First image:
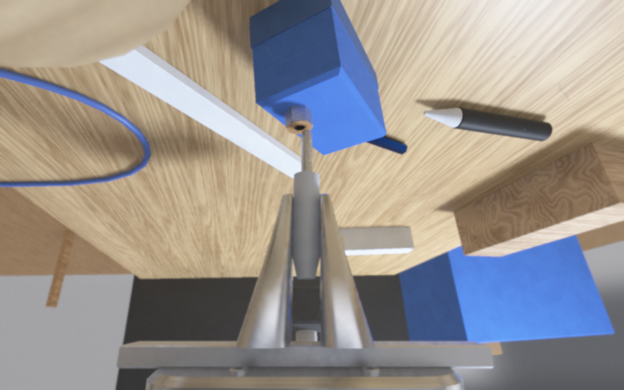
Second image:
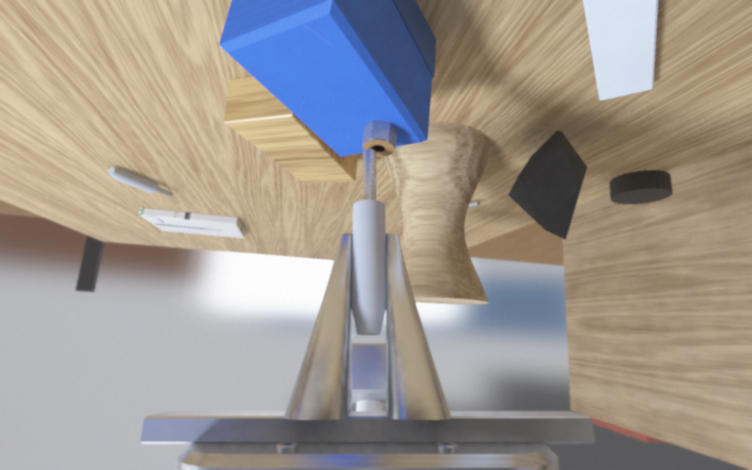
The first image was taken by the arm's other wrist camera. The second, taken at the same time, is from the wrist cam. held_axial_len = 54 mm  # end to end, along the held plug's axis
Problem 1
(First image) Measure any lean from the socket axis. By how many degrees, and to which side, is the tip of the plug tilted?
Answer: 6.1° to the right
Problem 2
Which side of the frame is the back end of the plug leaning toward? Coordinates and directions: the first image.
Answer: Left
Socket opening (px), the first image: (299, 127)
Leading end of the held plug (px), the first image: (306, 131)
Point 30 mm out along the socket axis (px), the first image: (307, 203)
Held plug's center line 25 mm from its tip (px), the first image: (306, 194)
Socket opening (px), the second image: (378, 148)
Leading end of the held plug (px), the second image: (369, 150)
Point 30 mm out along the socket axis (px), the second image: (367, 241)
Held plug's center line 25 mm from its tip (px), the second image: (369, 228)
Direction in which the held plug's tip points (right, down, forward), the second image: [0.00, -0.95, 0.31]
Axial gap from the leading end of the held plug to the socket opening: 1.5 mm
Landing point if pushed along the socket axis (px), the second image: (370, 146)
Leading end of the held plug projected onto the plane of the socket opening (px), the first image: (306, 128)
